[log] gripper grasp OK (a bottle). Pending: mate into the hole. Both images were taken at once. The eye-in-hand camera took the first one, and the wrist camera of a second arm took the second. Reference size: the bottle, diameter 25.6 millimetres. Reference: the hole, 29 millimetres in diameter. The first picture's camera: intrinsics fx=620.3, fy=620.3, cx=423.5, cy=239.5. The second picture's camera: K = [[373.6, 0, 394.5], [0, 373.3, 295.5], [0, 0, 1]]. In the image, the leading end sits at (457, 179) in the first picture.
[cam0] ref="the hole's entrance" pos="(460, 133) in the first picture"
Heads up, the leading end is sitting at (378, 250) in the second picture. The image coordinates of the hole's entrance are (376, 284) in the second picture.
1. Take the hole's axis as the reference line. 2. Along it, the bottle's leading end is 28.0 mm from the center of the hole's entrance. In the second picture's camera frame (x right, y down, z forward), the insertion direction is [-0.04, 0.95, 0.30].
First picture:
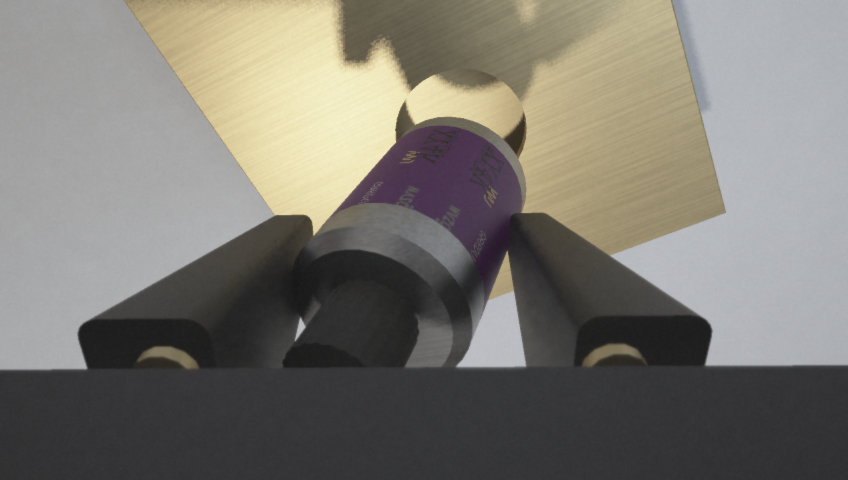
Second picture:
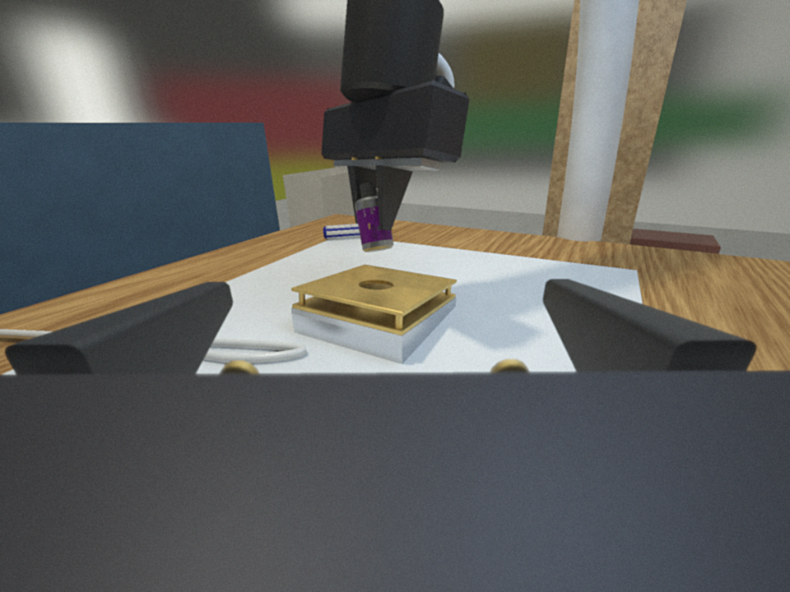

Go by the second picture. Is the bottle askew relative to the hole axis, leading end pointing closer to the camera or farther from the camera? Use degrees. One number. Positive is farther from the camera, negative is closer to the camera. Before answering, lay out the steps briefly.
If it were straight, the bottle would be seen about 79° from end-on
It's seen about 94° from end-on
Its back end leans 94 - 79 = 15° farther from the camera, so its leading end points closer to the camera
Answer: -15
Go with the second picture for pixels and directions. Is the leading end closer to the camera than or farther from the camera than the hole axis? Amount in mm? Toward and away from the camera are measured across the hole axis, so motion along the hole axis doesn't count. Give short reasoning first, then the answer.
The second picture: leading end at (378, 250), hole at (376, 284)
The first picture: leading end at (457, 179), hole at (460, 133)
Let g be the gap along the axis, d the offset away from the second picture's camera, and s the offset to the right in the second picture
s ≈ 1.3 mm
In the second picture it looks 27.8 mm out along the axis: 0.96 g + 0.28 d = 27.8
In the first picture it looks -1.5 mm across the axis (right is positive): -0.76 d + 0.66 s = -1.5
Solving: g = 28.1 mm, d = 3.1 mm
Answer: farther, 3.1 mm
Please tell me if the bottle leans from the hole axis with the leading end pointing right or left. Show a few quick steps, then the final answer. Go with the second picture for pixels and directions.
Leading end at (378, 250)
50 mm back along its center line: (368, 187)
If it were straight, that would be at (379, 185)
The difference has a component of 11.9 px left
At about 1.29 px/mm, that's 11.9 / 1.29 = 9.2 mm
Its back end leans asin(9.2 / 50) = 11° that way, so its leading end points right
Answer: right
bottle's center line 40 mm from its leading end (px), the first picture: (373, 317)
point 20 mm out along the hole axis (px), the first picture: (465, 174)
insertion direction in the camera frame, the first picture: [0.01, -0.53, 0.85]
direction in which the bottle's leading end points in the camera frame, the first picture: [0.31, -0.52, 0.79]
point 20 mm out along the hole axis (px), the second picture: (376, 260)
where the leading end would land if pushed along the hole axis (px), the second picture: (377, 283)
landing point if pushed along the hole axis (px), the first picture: (452, 122)
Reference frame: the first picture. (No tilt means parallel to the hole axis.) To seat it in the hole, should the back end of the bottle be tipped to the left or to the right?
right
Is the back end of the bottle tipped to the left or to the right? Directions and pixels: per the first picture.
left
